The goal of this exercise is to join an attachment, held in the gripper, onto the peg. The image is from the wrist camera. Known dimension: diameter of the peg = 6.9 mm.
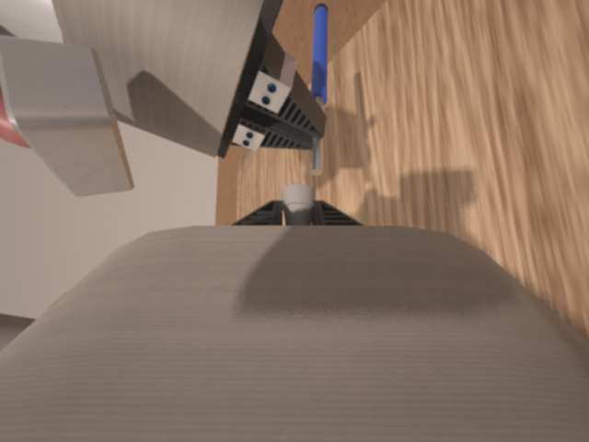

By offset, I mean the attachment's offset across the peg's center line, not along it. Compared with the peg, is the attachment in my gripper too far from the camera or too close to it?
It's too close to the camera.

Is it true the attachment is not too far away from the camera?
Yes

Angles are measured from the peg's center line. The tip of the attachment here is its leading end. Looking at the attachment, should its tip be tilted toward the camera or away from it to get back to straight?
away

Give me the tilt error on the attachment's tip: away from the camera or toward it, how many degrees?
Toward the camera, 5°

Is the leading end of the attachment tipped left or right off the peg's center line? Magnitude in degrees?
Left, 3°

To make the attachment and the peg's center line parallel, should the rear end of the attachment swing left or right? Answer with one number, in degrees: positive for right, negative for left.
-3

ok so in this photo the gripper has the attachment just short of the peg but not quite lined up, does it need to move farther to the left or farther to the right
farther to the right

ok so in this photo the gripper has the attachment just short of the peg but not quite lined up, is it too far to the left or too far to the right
too far to the left

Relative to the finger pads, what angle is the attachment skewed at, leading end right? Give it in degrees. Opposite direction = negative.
0
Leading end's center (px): (298, 190)
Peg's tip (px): (316, 172)
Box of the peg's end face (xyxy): [311, 169, 322, 175]
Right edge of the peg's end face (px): (322, 172)
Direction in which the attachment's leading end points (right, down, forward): [0.00, -0.95, 0.30]
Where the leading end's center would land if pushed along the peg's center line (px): (301, 140)
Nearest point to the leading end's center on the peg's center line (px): (315, 215)
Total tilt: 5°
